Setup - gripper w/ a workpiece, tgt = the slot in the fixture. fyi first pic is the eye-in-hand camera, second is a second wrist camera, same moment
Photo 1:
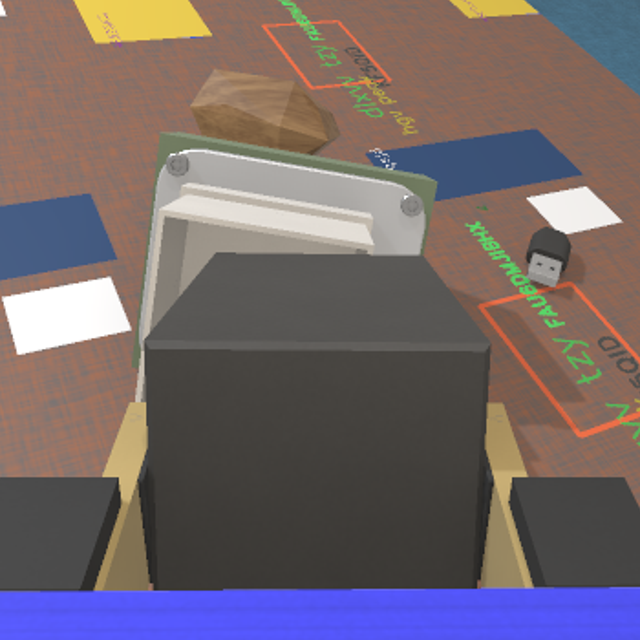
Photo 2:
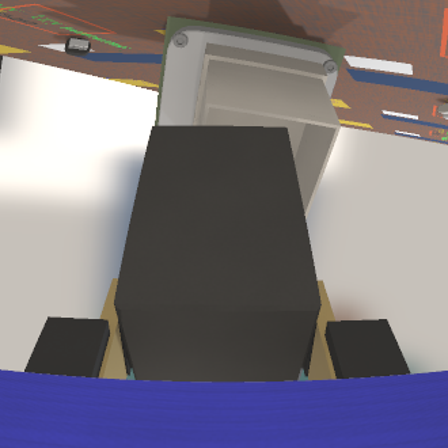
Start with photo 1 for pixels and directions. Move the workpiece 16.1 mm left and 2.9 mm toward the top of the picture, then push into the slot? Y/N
No. Turn the workpiece 9° clockwise, as seen from its back end. Then make that move, and slide it straight in.

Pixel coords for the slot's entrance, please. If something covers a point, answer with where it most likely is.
[252, 331]

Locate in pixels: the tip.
[319, 352]

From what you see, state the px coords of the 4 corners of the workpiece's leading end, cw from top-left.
[220, 256], [418, 258], [411, 443], [223, 442]

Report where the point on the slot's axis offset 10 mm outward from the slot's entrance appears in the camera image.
[248, 341]

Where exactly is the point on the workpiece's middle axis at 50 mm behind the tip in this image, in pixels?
[318, 431]

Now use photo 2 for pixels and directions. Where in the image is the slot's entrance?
[260, 169]

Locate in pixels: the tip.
[218, 178]

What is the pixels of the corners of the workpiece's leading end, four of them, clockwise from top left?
[155, 126], [284, 128], [273, 222], [163, 221]

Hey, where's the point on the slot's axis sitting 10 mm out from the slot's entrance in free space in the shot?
[261, 185]

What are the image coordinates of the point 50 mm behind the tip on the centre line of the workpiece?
[217, 280]

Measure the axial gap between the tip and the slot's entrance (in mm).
9.2 mm

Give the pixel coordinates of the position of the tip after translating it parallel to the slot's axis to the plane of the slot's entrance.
[219, 163]

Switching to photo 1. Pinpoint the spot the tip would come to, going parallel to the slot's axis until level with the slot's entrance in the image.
[319, 342]

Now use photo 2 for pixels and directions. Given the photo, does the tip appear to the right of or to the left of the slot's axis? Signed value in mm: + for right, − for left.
-16.0

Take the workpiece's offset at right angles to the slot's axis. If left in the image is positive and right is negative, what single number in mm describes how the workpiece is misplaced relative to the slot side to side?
+16.0 mm
